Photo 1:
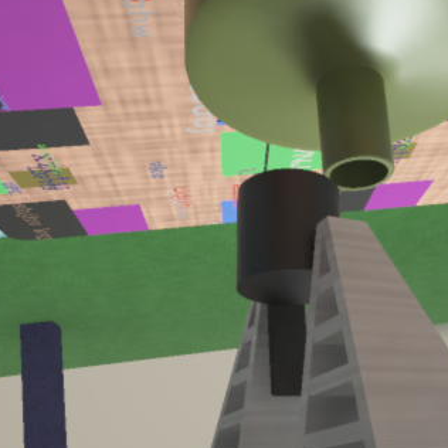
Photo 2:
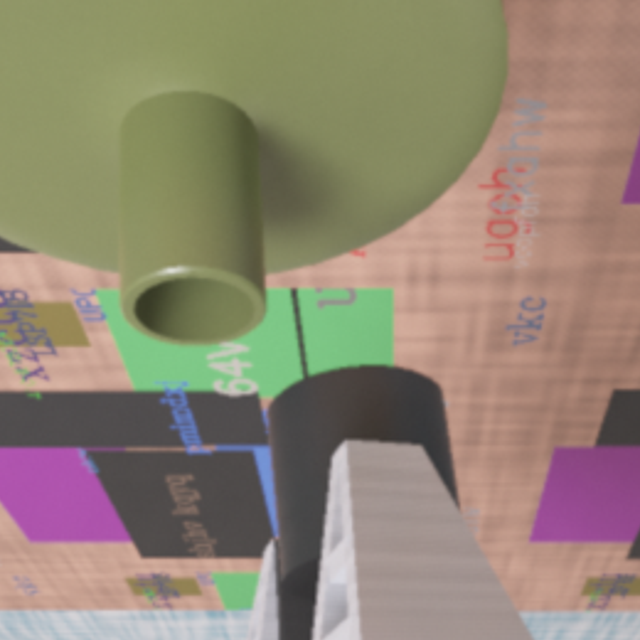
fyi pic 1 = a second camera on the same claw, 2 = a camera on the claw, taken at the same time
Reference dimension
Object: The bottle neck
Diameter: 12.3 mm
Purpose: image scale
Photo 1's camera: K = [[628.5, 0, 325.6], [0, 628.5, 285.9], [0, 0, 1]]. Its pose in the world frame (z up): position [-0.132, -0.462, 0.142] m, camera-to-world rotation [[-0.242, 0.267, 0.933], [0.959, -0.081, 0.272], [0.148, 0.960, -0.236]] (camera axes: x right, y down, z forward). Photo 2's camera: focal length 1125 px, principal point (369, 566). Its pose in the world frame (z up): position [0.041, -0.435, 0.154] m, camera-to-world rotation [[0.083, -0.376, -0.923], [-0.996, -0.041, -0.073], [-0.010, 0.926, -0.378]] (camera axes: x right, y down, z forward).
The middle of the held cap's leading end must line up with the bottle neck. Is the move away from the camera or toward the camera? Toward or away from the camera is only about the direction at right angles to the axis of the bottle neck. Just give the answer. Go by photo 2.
Toward

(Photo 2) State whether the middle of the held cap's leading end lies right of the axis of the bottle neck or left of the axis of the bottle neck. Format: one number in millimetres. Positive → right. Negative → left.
13.3

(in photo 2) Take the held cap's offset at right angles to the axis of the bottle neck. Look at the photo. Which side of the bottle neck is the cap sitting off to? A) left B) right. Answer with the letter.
B

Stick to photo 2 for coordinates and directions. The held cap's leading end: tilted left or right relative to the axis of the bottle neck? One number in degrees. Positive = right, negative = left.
-2

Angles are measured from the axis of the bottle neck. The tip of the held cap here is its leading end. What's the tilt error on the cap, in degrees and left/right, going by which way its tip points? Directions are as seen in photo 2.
2° left
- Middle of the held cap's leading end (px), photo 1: (288, 193)
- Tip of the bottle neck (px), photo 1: (358, 174)
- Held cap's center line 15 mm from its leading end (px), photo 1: (290, 284)
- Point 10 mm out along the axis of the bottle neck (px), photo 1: (364, 228)
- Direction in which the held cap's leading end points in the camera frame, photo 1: [-0.04, -0.94, 0.34]
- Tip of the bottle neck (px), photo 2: (194, 311)
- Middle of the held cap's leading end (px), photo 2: (354, 405)
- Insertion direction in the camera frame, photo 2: [-0.08, -0.95, 0.31]
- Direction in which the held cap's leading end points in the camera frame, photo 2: [-0.11, -0.95, 0.30]
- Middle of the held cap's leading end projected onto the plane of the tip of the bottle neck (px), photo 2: (349, 337)
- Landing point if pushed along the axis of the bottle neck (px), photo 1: (286, 154)

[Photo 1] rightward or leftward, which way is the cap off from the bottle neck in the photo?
leftward

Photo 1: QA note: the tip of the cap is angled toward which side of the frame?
Right
